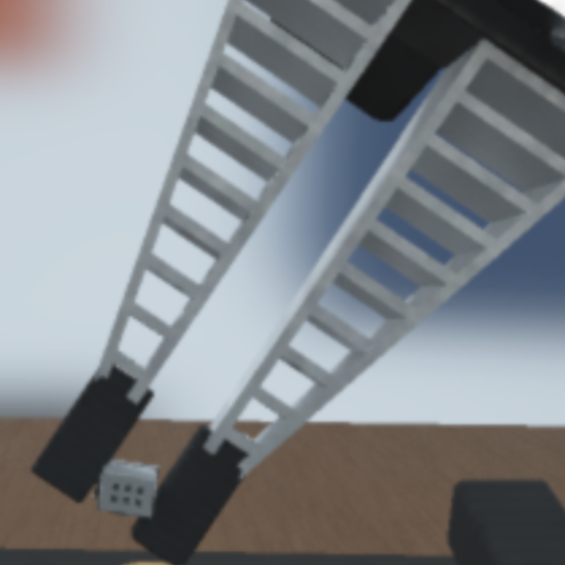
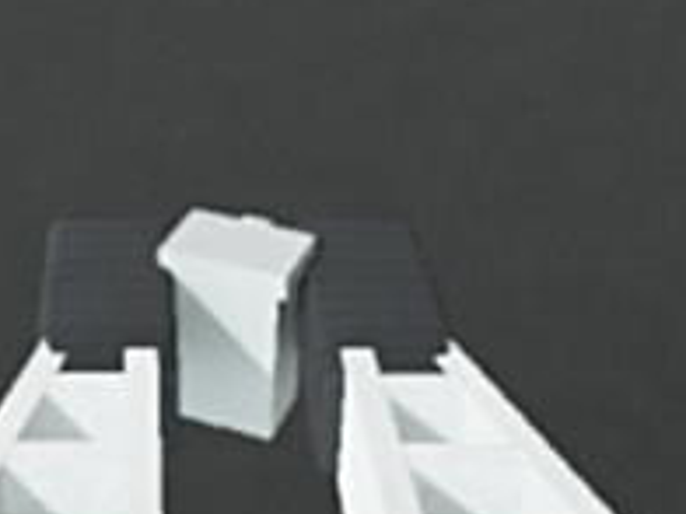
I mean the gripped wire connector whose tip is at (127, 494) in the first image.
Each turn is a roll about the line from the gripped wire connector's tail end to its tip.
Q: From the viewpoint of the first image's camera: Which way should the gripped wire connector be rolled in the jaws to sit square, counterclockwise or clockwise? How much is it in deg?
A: 24 degrees clockwise
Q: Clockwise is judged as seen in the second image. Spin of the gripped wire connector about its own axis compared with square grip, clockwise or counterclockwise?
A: Clockwise
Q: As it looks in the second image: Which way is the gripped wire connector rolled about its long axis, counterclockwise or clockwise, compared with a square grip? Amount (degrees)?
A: 24 degrees clockwise
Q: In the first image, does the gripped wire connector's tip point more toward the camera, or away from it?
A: Toward
